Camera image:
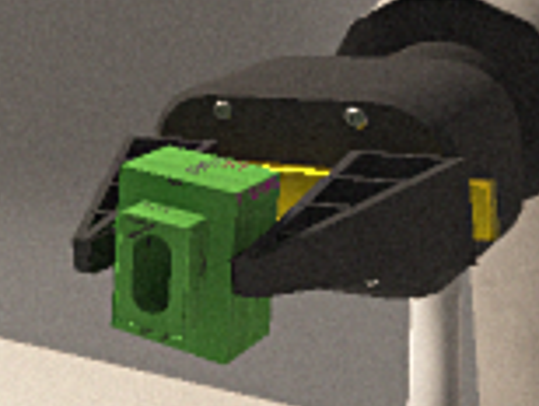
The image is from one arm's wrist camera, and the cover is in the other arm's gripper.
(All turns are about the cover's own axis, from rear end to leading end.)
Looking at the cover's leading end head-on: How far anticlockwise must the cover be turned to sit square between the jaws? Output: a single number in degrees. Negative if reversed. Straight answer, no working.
9
